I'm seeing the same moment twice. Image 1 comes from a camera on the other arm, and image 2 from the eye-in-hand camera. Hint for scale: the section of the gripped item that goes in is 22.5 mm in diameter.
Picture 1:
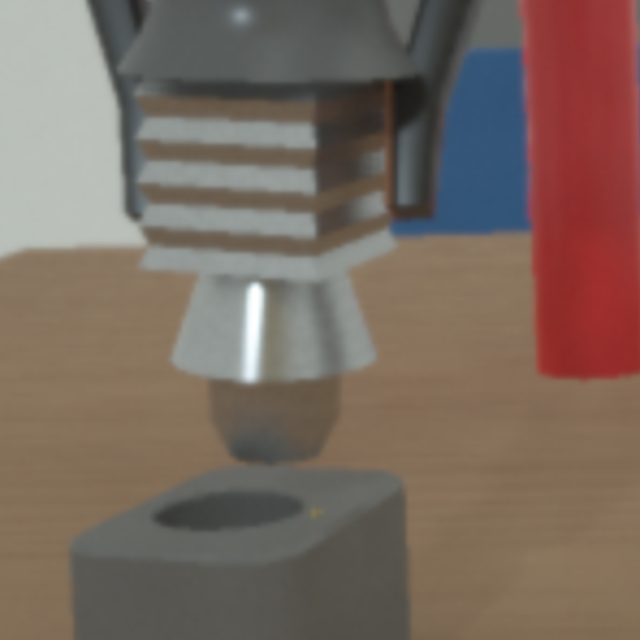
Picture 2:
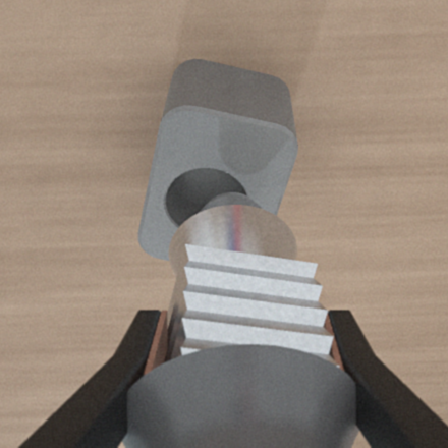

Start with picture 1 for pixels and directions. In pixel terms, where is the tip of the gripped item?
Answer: [275, 451]
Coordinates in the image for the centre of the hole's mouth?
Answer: [229, 509]
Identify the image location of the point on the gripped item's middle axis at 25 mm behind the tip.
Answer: [274, 308]
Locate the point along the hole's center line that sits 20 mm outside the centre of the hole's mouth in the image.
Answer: [223, 393]
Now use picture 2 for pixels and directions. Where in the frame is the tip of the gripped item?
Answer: [231, 213]
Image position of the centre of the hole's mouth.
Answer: [206, 203]
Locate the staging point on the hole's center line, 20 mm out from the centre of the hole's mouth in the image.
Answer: [202, 245]
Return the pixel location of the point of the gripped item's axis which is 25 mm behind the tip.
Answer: [234, 276]
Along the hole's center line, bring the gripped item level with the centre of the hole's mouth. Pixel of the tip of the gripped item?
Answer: [231, 195]
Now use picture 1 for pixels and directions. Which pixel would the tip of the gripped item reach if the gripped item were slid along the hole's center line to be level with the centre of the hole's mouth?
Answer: [278, 503]
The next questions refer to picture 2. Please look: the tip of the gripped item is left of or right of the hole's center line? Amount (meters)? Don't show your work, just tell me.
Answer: 0.0075 m right
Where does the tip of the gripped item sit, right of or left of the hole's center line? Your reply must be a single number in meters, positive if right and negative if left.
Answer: 0.0075
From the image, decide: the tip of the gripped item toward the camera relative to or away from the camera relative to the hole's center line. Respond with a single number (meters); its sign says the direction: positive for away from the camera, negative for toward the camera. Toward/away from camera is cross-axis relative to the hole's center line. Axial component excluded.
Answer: -0.0037
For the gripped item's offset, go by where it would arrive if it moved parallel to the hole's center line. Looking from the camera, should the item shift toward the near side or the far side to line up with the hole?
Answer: Far side
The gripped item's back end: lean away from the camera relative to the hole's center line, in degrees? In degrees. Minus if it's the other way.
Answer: 3
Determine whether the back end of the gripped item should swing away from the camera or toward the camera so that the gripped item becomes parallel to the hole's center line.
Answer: toward
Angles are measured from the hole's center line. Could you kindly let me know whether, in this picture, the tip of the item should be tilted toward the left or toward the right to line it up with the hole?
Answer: The tip should be tilted toward the right.
